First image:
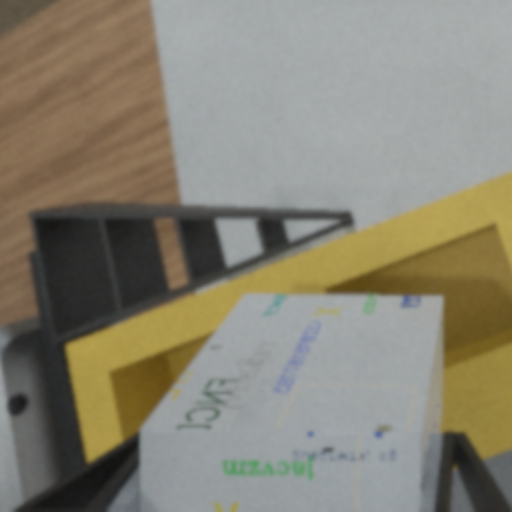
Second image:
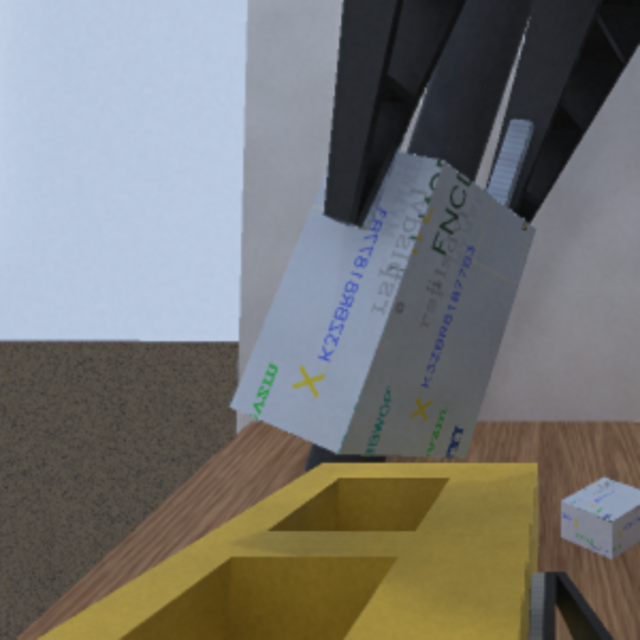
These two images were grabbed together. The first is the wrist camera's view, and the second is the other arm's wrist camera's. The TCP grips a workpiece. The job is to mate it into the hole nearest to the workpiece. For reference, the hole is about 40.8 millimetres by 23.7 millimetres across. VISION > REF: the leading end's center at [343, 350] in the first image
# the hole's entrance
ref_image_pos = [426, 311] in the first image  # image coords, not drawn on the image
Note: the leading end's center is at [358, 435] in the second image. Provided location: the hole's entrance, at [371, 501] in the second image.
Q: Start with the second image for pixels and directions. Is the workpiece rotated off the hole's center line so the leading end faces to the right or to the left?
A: left
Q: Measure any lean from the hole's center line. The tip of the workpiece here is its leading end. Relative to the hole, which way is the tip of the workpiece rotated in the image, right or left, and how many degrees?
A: Left, 17 degrees
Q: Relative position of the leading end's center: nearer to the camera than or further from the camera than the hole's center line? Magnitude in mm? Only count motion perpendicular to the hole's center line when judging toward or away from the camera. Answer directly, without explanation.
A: nearer, 14.2 mm
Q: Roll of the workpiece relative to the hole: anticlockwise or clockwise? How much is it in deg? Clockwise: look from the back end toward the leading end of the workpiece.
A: clockwise, 22°
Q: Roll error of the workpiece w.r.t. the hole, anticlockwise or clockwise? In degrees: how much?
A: clockwise, 22°
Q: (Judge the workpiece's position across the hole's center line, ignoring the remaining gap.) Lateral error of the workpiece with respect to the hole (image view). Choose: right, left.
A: Left
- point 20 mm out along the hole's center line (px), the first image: [400, 330]
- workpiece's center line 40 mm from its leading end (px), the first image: [290, 485]
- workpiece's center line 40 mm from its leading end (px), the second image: [436, 214]
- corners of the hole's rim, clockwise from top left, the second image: [265, 531], [338, 478], [450, 478], [415, 531]
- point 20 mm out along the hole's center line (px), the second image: [377, 387]
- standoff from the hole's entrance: 13.4 mm
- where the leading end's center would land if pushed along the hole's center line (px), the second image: [353, 521]
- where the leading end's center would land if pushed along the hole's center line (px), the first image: [365, 336]
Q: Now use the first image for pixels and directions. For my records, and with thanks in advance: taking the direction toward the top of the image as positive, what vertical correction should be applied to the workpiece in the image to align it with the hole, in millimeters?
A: +5.5 mm
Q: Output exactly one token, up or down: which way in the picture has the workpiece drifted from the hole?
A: down
